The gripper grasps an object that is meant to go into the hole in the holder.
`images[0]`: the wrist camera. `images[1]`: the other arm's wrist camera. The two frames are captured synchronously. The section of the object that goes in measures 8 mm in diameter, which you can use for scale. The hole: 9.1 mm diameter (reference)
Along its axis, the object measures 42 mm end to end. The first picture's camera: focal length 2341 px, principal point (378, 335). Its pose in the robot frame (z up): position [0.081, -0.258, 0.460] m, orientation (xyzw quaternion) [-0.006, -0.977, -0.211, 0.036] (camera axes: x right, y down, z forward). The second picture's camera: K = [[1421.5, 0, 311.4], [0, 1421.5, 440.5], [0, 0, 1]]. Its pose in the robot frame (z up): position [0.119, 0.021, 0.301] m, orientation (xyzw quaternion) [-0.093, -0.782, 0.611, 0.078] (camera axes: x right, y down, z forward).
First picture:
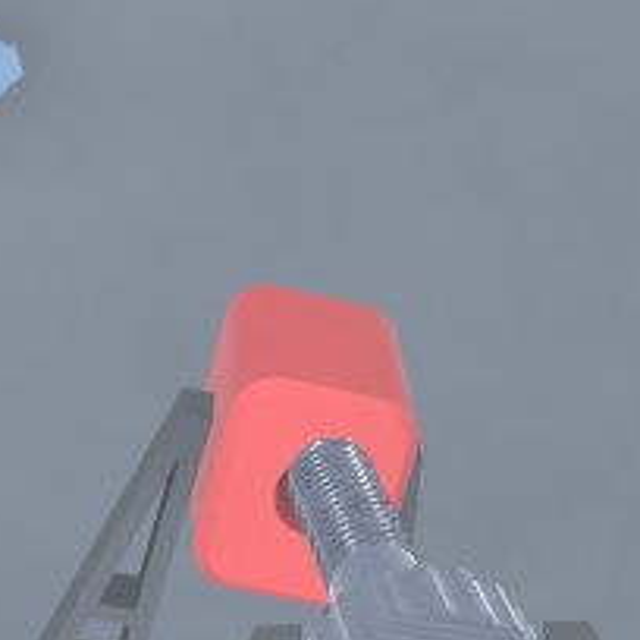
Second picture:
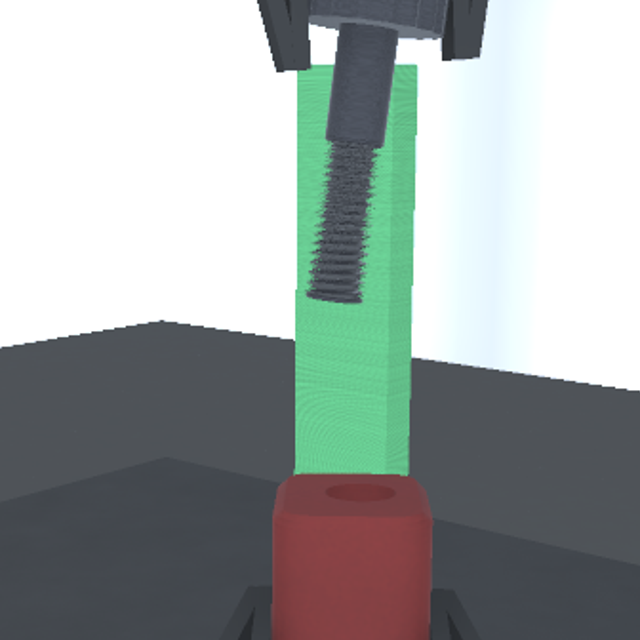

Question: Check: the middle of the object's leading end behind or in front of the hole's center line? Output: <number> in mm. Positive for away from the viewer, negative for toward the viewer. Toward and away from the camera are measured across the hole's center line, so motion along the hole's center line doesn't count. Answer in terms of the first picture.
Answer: -13.5
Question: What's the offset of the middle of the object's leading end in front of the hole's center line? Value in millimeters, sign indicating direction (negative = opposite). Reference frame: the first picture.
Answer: 13.5
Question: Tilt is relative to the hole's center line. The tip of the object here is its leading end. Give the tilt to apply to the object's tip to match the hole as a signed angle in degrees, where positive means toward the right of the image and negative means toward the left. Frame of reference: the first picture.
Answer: +7°
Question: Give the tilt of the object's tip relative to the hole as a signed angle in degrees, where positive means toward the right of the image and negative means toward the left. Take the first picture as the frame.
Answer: -7°
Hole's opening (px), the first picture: (318, 496)
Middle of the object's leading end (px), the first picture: (330, 475)
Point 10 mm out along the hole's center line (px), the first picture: (324, 543)
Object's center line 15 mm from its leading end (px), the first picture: (362, 553)
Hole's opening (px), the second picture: (360, 492)
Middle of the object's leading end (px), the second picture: (333, 299)
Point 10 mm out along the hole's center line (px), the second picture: (361, 414)
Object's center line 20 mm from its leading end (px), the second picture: (353, 146)
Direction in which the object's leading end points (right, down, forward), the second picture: [-0.13, 0.97, 0.18]
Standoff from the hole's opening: 22.8 mm
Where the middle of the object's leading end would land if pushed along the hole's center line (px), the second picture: (331, 467)
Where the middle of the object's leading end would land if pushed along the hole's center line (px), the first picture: (315, 372)
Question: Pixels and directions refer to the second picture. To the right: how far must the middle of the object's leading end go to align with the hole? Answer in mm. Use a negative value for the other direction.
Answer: 3.8
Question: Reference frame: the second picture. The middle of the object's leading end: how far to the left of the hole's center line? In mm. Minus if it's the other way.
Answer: 3.8
